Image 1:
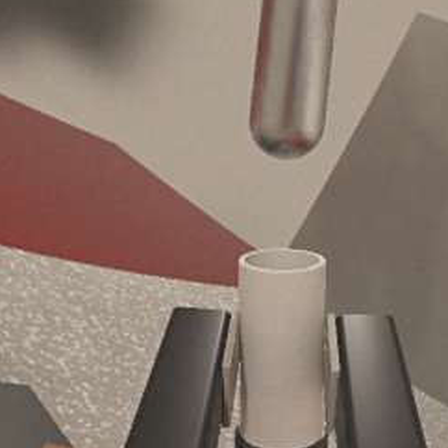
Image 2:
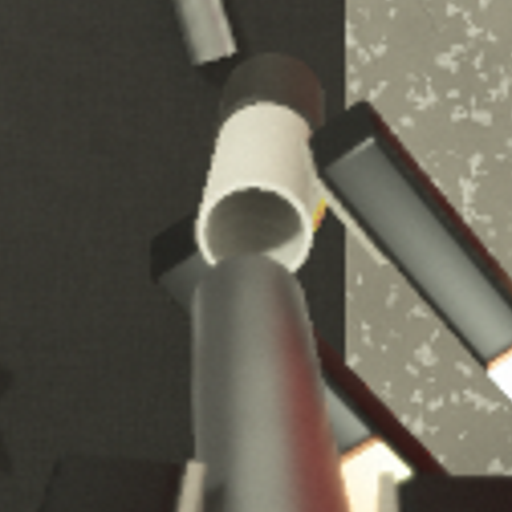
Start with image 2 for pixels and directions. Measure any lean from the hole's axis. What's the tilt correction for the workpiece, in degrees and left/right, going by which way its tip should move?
5.2° right

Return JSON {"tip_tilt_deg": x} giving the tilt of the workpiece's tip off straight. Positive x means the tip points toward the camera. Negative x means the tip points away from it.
{"tip_tilt_deg": -2.9}

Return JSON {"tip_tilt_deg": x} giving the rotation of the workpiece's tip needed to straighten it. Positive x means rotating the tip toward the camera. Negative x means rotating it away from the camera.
{"tip_tilt_deg": 2.9}

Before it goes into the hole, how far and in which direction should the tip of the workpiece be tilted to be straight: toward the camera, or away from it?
2.9° toward the camera
